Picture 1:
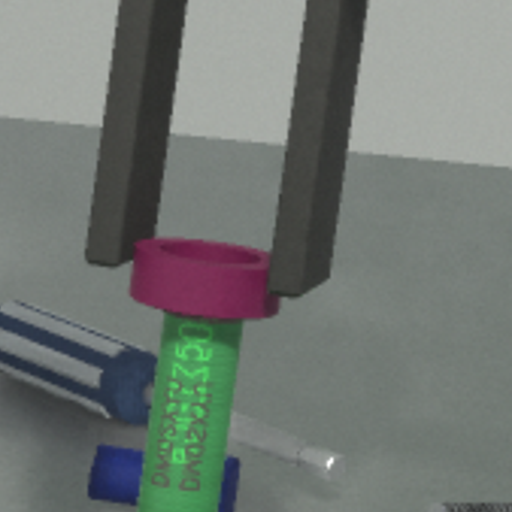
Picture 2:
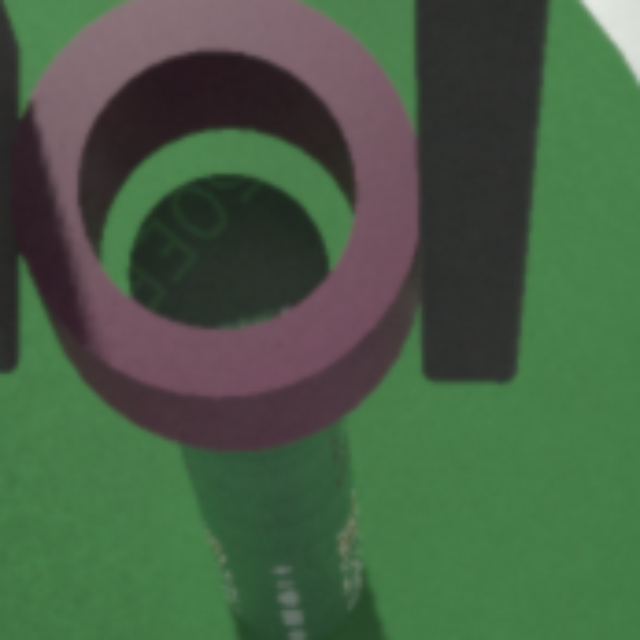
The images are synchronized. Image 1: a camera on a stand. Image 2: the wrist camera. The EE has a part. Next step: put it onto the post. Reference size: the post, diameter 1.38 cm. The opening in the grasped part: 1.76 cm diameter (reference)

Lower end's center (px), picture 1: [203, 303]
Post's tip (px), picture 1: [204, 315]
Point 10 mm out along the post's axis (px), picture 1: [212, 258]
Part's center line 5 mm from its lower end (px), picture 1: [207, 275]
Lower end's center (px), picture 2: [232, 260]
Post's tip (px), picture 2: [229, 274]
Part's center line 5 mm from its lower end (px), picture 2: [223, 221]
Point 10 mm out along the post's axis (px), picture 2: [212, 196]
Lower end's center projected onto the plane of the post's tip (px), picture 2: [235, 275]
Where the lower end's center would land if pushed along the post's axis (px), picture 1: [202, 314]
